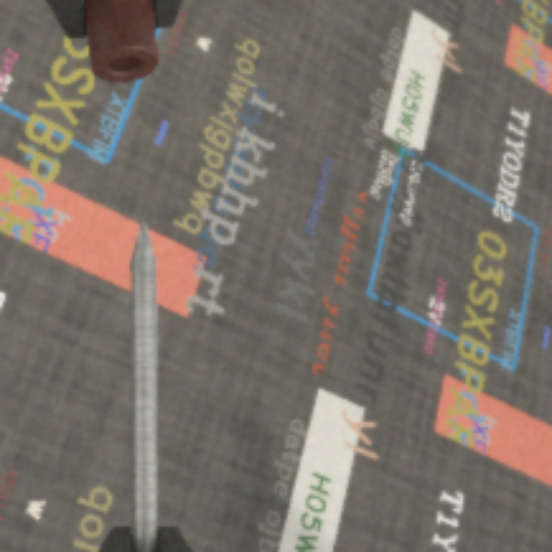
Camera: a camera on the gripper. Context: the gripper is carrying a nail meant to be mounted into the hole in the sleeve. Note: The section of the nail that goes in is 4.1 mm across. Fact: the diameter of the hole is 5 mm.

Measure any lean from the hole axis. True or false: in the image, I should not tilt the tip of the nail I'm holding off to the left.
False

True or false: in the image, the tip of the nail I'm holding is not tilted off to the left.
True
